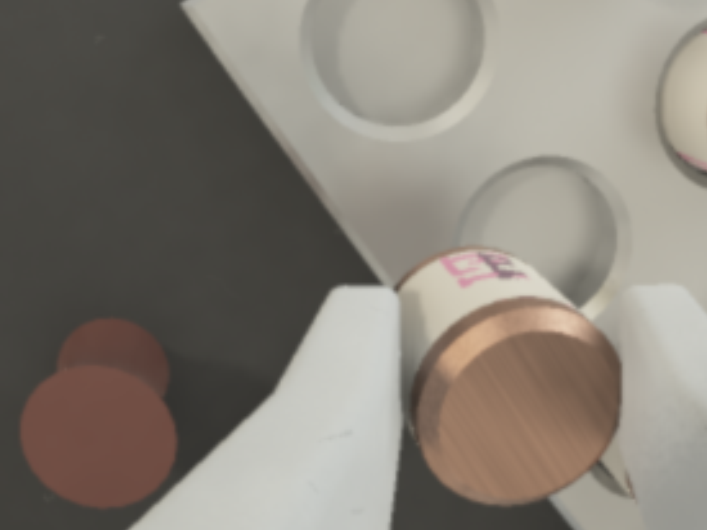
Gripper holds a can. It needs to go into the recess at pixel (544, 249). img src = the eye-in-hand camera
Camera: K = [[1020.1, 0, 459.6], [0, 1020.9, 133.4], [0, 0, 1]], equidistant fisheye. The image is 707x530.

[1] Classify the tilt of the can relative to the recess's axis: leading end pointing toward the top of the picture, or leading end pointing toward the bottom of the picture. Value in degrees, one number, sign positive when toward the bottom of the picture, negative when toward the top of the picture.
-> -1
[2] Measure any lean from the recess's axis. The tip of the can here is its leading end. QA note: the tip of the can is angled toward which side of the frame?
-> Left
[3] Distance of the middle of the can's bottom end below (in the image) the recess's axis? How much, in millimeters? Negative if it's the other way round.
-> 3.9
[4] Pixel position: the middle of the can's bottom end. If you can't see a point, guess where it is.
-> (463, 329)
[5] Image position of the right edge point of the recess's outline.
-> (621, 244)
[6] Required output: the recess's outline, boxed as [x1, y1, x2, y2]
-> [463, 167, 621, 328]
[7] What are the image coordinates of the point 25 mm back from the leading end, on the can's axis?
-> (519, 403)
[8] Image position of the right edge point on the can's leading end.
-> (535, 322)
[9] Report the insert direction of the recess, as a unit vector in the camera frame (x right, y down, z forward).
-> [-0.23, -0.15, 0.96]
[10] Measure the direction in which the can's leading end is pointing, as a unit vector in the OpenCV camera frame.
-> [-0.26, -0.18, 0.95]
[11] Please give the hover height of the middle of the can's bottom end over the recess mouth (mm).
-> 23.6 mm
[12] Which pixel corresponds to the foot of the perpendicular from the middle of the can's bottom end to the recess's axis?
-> (594, 292)
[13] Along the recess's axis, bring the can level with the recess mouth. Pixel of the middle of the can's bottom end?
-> (428, 280)
